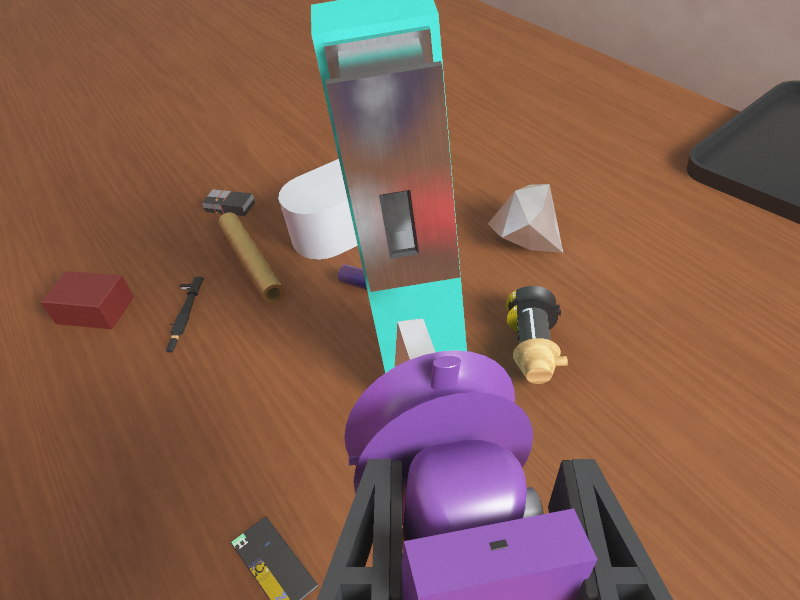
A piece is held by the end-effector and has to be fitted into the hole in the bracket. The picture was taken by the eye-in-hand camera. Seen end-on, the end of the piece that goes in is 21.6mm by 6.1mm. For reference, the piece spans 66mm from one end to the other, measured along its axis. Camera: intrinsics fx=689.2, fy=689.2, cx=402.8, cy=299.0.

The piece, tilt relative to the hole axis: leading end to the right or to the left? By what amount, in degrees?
left, 7 deg

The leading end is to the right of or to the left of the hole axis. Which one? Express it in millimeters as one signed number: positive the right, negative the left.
-3

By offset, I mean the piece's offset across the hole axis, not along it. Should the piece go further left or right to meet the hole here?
right

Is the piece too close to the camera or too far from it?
Too close

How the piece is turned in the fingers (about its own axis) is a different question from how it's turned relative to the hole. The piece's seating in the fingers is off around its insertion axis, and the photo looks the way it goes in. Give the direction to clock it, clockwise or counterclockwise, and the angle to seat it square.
counterclockwise, 3°

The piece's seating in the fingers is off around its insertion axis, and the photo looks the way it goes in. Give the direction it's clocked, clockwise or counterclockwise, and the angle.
clockwise, 3°

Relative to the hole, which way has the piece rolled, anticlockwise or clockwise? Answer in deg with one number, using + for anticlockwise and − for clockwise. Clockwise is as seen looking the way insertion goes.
-10

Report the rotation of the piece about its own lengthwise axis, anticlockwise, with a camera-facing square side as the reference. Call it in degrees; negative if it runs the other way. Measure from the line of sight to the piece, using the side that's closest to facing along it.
-16

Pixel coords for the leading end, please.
(407, 350)

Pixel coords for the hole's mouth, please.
(399, 225)

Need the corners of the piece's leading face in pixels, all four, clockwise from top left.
(397, 321), (421, 318), (415, 377), (393, 380)

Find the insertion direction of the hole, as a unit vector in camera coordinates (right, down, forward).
[-0.11, -0.69, 0.72]

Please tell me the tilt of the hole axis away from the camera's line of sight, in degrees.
38 deg

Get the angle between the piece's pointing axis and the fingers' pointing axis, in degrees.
13 deg

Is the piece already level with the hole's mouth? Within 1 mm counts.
no

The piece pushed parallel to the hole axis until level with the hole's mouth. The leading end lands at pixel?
(387, 217)
